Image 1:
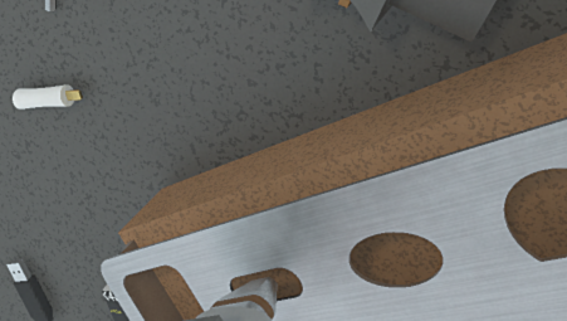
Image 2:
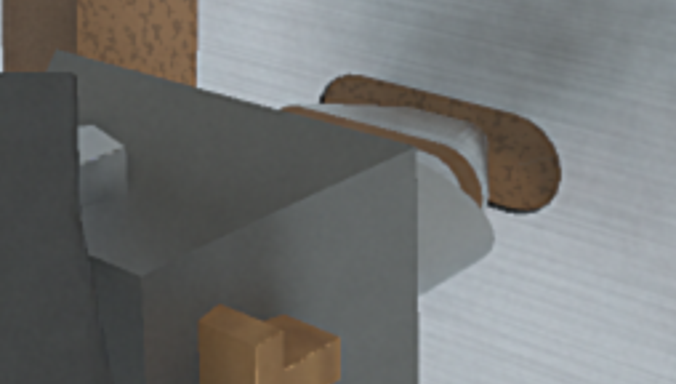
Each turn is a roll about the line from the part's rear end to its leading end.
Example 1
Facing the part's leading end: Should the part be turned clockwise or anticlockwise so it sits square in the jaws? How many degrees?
4° anticlockwise

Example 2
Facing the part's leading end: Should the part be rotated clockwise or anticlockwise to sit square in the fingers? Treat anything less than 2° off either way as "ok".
anticlockwise
